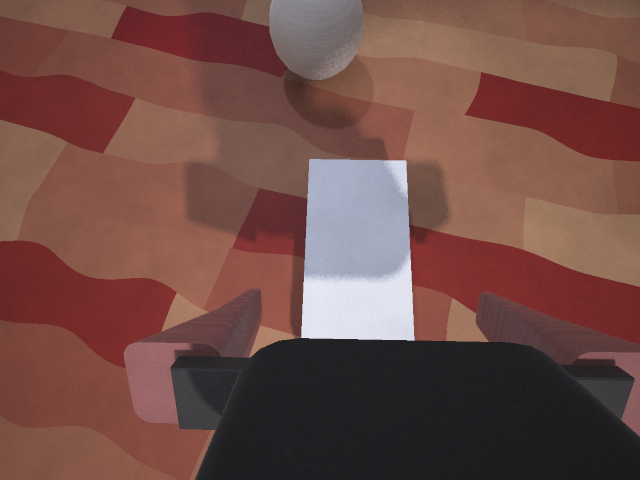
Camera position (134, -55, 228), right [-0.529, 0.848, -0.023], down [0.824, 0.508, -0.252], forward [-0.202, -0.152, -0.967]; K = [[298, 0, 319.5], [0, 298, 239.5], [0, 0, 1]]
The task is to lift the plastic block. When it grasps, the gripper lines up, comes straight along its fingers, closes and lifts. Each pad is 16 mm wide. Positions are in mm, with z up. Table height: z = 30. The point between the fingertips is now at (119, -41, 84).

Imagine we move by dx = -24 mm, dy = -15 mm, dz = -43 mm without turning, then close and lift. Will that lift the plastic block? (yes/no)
yes

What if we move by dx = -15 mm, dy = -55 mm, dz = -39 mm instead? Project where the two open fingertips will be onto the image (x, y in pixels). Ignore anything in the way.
(217, 240) and (376, 242)

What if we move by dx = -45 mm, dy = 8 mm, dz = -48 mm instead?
(326, 254) and (482, 256)
